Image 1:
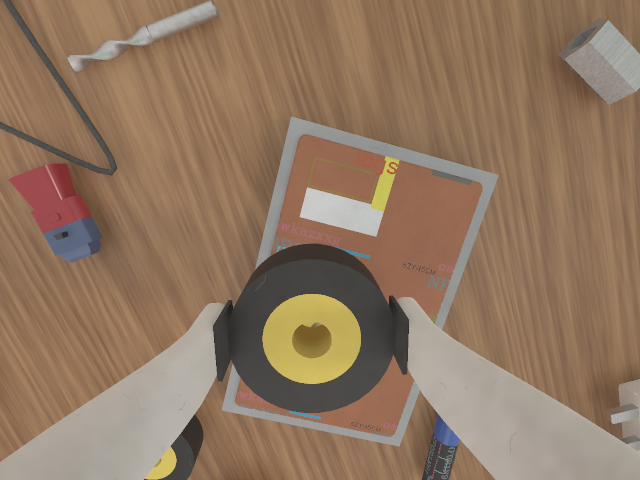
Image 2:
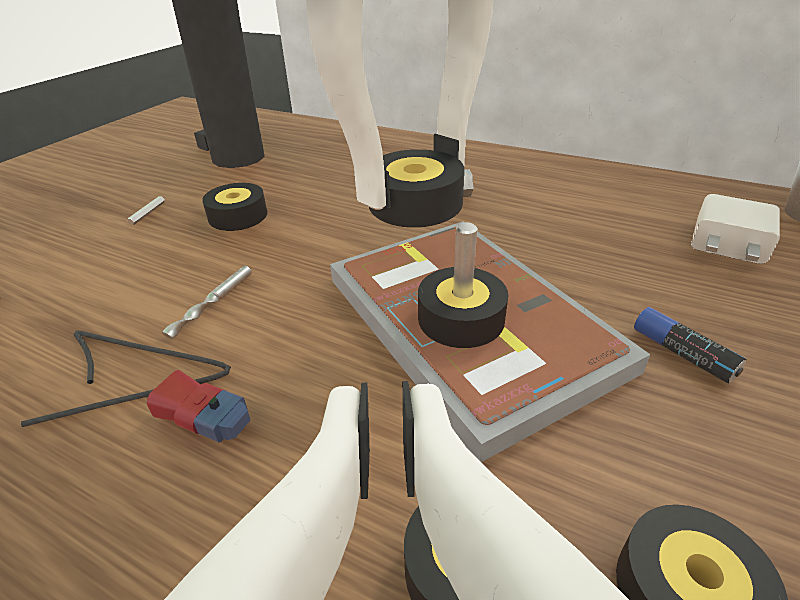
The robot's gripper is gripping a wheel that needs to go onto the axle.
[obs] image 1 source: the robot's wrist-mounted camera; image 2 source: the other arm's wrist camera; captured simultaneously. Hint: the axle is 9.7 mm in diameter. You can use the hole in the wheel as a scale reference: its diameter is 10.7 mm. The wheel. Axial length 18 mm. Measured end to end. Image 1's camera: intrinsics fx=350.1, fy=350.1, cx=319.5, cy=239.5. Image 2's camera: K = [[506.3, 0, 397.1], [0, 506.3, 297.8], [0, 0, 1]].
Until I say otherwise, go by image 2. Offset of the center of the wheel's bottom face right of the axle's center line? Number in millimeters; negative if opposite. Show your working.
Leading end at [415, 204], axle at [466, 226]
Gap along the axis ≈ 3.2 mm
Pushed straight on, it lands at [415, 210]
Its miss has a component of 51.4 px left
Scale that way ≈ 2.15 px/mm
Offset = 51.4 / 2.15 = 23.9 mm
Final answer: -23.9
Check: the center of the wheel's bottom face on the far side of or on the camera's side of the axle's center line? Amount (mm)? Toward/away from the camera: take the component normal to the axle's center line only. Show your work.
Image 2: leading end at [415, 204], axle at [466, 226]
Image 1: leading end at [312, 311], axle at [325, 383]
Let g be the gap along the axis, d the offset away from image 2's camera, and s the offset to the right in image 2
s ≈ -23.9 mm
In image 2 it looks 9.5 mm out along the axis: 0.87 g + 0.49 d + 0.03 s = 9.5
In image 1 it looks -21.2 mm out along the axis: 0.57 g - 0.49 d + 0.66 s = -21.2
Solving: g = 3.3 mm, d = 14.9 mm
Final answer: far side, 14.9 mm
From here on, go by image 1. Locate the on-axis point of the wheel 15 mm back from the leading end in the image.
[312, 334]
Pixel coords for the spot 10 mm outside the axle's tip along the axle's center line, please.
[327, 402]
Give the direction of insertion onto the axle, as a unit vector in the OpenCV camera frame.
[-0.03, -0.22, 0.98]
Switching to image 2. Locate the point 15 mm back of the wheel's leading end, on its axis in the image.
[415, 175]
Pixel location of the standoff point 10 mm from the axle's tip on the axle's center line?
[467, 206]
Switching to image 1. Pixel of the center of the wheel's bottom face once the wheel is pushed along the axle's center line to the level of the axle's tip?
[312, 307]
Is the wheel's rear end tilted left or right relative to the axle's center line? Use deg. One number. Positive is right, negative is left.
-1
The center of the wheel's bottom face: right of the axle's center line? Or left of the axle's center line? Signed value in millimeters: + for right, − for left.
-3.0
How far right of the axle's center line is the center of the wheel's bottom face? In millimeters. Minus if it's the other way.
-3.0
